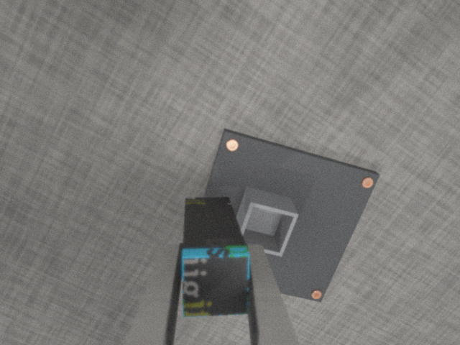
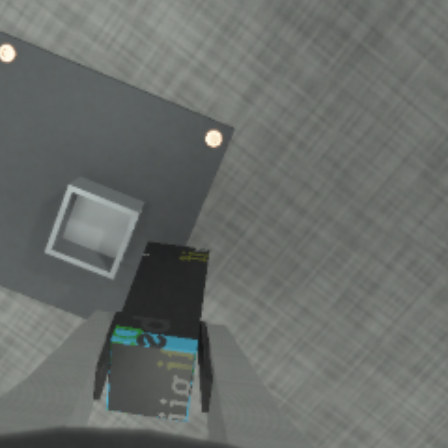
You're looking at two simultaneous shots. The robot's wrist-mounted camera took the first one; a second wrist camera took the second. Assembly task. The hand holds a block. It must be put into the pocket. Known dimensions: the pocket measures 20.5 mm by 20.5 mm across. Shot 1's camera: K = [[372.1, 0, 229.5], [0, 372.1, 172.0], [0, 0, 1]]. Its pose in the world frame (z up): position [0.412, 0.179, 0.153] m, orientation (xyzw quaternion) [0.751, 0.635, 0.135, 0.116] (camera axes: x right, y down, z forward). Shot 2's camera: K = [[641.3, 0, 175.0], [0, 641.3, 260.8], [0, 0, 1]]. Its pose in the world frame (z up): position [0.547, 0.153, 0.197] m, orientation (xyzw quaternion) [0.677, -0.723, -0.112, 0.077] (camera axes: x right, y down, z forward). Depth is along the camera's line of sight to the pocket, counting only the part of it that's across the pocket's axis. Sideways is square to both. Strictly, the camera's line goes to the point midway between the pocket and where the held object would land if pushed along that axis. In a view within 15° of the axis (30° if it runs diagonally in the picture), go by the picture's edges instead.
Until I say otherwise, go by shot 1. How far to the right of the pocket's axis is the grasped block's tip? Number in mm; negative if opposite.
-26.6
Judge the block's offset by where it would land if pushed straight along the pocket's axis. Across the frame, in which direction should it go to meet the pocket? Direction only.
right
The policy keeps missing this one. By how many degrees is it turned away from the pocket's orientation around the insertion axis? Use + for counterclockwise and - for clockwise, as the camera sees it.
15°
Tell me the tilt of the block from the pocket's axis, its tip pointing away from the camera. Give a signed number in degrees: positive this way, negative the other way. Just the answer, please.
8
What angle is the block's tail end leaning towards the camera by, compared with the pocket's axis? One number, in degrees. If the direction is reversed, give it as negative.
8
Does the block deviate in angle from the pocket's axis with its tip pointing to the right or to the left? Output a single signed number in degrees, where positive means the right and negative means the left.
-4
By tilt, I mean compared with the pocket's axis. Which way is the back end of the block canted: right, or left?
It's canted right.
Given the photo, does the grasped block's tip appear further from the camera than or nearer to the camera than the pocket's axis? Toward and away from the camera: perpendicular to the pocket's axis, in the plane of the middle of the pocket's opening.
nearer
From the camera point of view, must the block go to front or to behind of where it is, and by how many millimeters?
To behind, 13.7 mm
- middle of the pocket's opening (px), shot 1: [266, 230]
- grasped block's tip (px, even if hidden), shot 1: [207, 217]
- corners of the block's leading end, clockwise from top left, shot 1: [186, 198], [227, 197], [227, 236], [186, 237]
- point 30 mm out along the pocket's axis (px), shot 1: [277, 266]
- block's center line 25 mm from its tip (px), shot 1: [209, 238]
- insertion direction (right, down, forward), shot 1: [-0.06, -0.35, 0.94]
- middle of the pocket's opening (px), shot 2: [91, 232]
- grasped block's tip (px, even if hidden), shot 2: [175, 273]
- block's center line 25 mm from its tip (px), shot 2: [167, 309]
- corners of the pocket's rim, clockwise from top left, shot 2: [72, 191], [132, 215], [110, 272], [51, 249]
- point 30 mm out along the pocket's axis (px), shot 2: [73, 257]
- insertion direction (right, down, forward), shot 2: [0.04, -0.27, 0.96]
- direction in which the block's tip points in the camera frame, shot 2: [0.10, -0.39, 0.91]
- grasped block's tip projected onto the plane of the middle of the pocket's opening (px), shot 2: [176, 269]
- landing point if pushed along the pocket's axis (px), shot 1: [207, 213]
